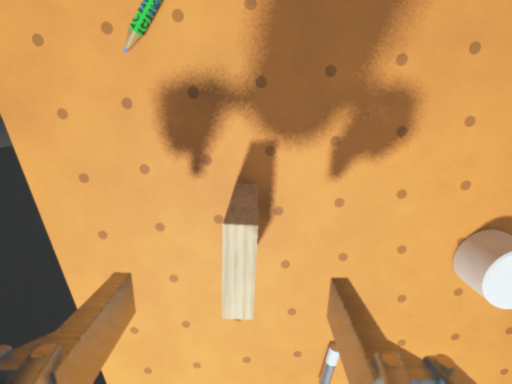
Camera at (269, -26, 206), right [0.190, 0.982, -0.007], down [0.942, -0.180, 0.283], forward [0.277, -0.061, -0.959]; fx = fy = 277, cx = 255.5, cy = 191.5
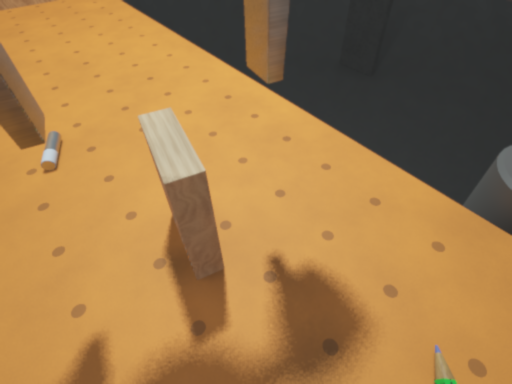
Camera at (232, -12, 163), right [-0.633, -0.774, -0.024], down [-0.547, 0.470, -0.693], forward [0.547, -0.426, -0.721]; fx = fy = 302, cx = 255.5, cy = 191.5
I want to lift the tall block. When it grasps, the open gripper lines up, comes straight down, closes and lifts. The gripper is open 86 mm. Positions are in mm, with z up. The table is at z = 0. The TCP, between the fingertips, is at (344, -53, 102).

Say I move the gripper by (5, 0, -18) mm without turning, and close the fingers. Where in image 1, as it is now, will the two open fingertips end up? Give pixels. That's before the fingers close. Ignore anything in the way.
(151, 278) and (320, 282)

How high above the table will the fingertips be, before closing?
84 mm

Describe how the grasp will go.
The fingers miss it, and close on air.

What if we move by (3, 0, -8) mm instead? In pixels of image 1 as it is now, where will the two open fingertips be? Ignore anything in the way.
(143, 287) and (325, 291)

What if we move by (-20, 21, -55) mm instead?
(194, 203) and (336, 206)

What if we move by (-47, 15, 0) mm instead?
(132, 186) and (352, 191)

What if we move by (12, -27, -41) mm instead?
(126, 273) and (269, 276)

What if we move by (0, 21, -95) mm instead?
(213, 210) and (325, 212)

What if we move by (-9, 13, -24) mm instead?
(173, 244) and (341, 248)

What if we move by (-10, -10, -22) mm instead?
(127, 253) and (295, 257)

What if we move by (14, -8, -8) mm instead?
(134, 310) and (312, 314)
